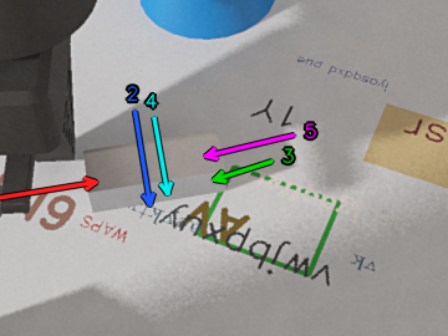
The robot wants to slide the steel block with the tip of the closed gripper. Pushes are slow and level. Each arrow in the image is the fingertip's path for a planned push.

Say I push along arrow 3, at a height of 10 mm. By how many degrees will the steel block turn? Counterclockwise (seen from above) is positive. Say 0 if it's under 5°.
-11
